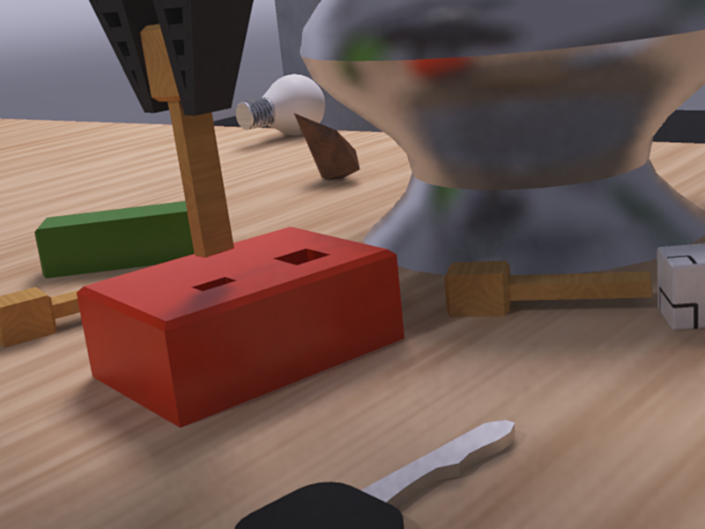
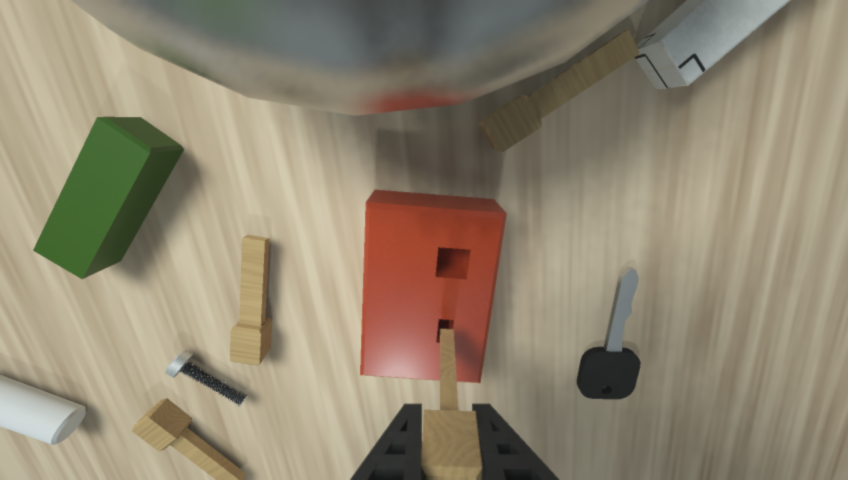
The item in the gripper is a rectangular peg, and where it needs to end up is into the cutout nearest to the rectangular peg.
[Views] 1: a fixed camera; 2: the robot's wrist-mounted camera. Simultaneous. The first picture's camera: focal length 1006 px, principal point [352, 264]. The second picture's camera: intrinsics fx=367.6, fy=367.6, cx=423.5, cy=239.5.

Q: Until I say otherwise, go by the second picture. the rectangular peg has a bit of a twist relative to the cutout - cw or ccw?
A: ccw
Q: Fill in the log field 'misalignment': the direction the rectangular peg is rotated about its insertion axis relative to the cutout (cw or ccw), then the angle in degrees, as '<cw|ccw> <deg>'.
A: ccw 5
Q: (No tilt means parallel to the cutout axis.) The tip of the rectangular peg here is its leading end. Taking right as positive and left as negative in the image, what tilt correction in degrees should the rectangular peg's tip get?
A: -2°
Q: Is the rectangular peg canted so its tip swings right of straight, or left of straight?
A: Right
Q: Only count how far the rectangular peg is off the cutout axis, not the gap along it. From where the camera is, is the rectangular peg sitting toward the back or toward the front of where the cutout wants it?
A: front
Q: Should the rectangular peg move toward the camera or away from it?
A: away
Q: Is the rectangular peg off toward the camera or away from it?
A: toward
